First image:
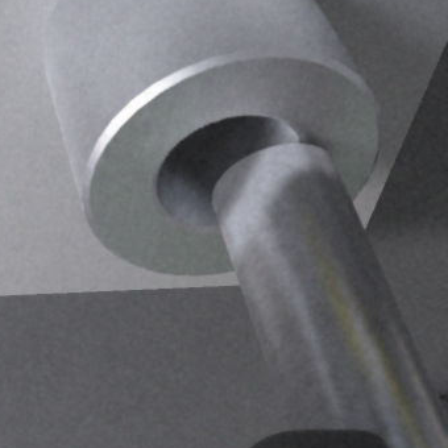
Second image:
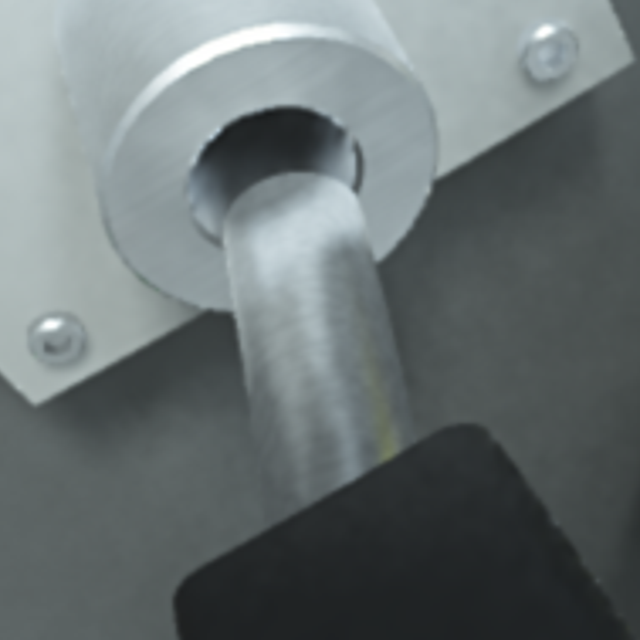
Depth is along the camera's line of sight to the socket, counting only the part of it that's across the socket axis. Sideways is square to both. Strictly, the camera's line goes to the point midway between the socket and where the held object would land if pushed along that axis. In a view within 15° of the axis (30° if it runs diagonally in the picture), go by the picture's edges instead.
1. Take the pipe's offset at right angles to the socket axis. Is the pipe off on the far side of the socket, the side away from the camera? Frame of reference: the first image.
Yes
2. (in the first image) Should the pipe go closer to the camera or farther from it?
Closer
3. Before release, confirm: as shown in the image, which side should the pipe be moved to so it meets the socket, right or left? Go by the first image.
Left
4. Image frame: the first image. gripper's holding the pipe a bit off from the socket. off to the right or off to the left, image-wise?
to the right
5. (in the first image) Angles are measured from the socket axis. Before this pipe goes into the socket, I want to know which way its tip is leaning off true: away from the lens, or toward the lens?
Toward the lens
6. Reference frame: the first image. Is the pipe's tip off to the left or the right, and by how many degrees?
The right, 3°
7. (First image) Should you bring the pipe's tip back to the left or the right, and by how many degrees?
The left, 3°
